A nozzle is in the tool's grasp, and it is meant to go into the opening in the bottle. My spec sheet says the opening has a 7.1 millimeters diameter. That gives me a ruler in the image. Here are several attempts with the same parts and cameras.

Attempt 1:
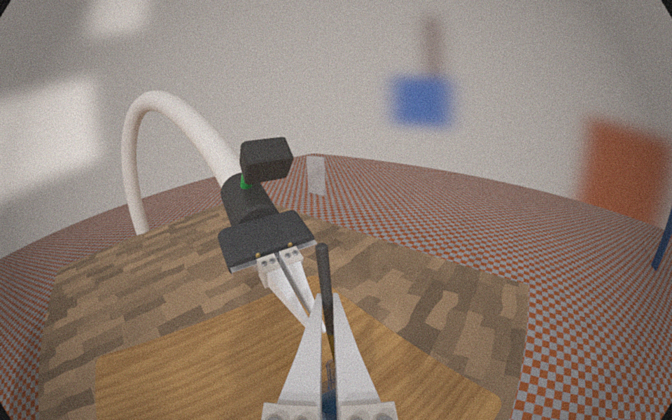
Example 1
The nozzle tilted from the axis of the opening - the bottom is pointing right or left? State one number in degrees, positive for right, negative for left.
2

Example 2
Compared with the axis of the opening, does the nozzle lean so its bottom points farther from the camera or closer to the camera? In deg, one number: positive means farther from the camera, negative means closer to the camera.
0

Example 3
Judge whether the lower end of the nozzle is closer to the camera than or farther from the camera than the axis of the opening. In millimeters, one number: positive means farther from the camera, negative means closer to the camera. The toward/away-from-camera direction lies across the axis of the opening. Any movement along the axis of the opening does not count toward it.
0.5

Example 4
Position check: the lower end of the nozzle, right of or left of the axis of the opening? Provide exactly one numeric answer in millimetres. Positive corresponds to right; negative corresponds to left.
0.6

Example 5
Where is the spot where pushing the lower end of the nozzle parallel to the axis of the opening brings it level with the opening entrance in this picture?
(334, 364)

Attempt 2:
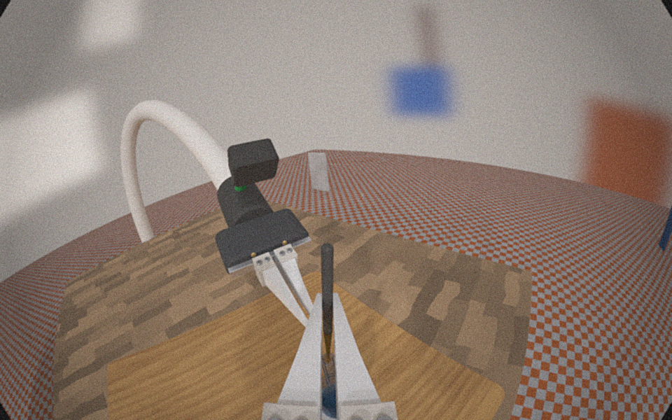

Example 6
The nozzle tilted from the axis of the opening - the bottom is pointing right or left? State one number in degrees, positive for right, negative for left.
-6

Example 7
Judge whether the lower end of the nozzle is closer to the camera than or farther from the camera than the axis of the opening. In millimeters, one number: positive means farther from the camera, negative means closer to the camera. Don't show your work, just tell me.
-3.9

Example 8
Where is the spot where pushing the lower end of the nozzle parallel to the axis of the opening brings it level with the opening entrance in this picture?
(328, 363)

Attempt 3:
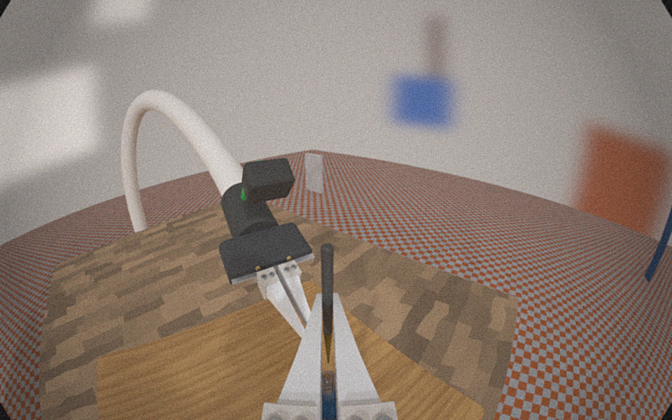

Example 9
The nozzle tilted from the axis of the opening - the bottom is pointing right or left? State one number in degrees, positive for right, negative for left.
0

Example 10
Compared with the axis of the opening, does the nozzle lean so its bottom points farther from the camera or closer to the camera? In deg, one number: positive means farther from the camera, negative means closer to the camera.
0

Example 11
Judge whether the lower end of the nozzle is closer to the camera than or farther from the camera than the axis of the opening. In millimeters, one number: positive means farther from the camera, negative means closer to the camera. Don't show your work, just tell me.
0.0

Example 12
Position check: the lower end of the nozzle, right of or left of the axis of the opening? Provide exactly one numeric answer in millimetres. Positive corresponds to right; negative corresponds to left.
0.0

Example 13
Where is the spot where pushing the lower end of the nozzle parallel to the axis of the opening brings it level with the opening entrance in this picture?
(328, 375)

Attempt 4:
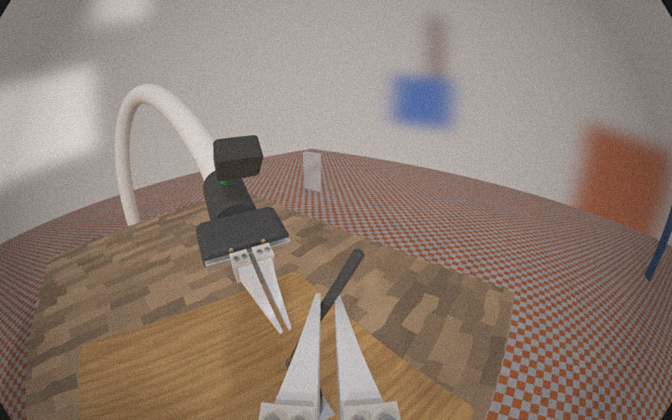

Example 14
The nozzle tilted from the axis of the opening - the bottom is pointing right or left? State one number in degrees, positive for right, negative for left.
-24

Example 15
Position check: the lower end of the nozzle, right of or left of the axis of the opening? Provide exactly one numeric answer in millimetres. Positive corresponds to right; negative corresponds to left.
-1.7

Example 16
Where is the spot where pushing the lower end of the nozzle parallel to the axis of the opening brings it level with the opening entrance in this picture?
(291, 362)

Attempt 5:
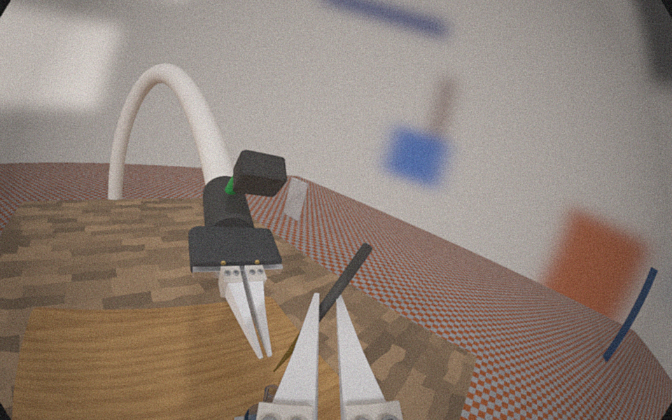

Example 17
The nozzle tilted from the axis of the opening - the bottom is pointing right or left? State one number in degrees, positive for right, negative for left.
-18

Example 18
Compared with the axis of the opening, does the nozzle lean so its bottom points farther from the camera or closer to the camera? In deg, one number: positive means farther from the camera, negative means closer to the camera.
-11

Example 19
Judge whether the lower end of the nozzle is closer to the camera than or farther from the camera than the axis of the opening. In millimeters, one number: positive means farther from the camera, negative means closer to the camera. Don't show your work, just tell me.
-0.2

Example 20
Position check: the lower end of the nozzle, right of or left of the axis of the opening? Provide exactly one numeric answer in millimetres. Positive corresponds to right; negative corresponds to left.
-2.4

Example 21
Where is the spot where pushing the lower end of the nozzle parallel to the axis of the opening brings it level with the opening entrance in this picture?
(269, 390)

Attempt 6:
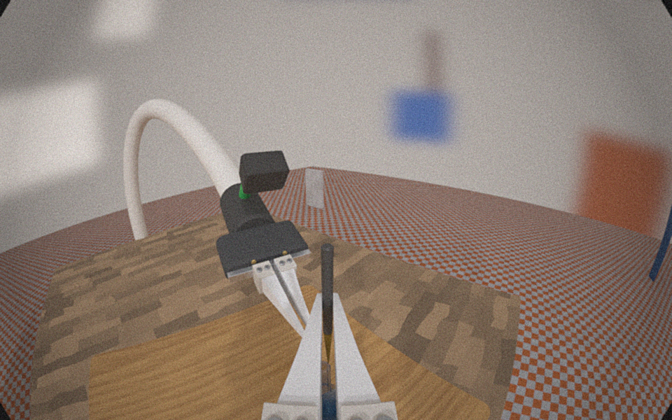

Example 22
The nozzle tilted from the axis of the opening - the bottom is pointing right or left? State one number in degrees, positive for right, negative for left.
-1

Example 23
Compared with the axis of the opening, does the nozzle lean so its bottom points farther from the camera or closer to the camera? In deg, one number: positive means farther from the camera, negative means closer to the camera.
4

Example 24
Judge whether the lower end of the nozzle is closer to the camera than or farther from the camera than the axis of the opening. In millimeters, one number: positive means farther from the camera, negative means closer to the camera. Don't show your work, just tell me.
-2.3

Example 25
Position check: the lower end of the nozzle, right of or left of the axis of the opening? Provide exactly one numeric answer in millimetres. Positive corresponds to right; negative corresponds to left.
4.2

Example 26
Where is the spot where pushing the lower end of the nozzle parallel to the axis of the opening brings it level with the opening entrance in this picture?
(328, 368)

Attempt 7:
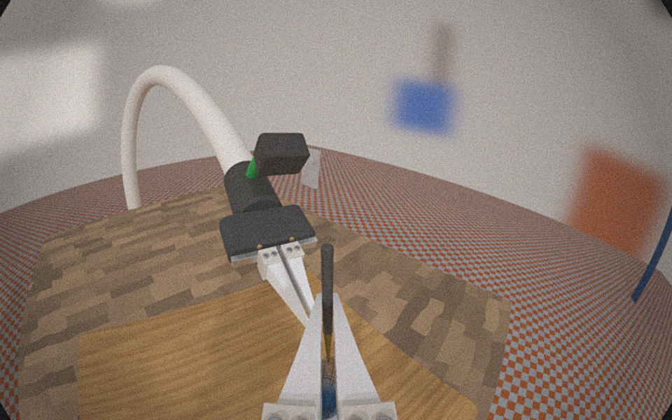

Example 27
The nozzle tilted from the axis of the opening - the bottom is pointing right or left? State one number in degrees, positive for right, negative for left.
5

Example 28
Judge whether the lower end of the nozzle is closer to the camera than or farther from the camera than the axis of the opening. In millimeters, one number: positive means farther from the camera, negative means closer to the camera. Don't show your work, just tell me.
-3.8

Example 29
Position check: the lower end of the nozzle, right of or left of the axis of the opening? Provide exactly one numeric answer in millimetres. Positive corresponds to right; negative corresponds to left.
-0.9

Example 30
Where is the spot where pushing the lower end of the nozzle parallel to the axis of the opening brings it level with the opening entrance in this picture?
(327, 365)
